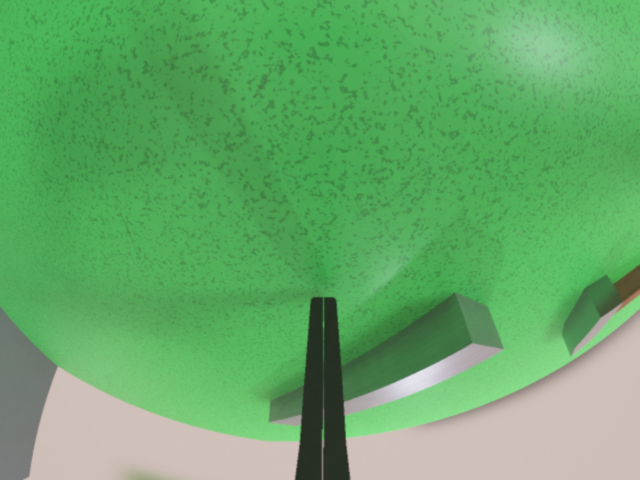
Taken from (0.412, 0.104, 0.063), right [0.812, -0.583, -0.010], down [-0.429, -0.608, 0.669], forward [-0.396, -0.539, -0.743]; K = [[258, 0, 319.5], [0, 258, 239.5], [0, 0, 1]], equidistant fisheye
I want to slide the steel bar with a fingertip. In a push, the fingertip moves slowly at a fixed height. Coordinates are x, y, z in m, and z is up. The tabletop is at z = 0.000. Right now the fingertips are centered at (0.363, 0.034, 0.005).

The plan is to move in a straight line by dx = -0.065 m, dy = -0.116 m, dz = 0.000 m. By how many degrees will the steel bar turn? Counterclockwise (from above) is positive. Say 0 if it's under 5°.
0

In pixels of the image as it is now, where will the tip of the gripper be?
(339, 388)

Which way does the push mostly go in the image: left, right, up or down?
down

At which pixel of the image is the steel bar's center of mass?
(342, 394)

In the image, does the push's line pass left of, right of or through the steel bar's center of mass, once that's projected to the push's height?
Through it

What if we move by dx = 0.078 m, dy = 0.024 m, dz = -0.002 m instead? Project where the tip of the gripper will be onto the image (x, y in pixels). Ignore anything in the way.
(498, 151)

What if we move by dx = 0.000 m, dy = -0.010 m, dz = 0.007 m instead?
(338, 326)

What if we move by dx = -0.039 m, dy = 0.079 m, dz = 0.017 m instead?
(89, 251)

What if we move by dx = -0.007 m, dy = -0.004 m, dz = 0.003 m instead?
(314, 315)
